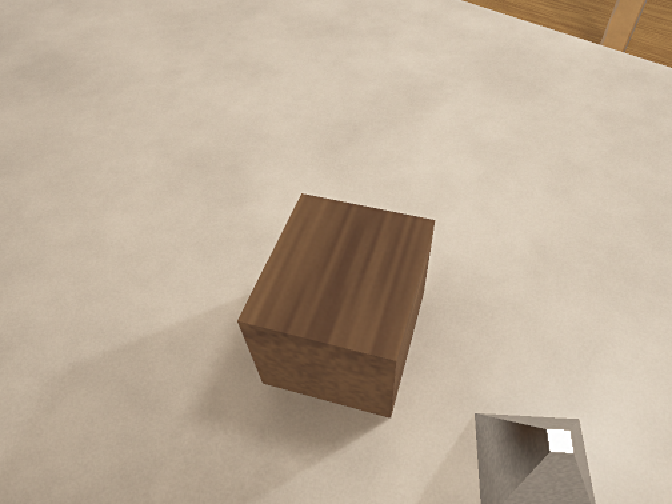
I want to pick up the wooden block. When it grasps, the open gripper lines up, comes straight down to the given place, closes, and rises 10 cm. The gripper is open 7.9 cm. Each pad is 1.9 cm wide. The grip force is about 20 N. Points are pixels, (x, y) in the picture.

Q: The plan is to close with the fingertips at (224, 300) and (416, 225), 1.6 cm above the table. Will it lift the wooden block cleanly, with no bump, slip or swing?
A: No.
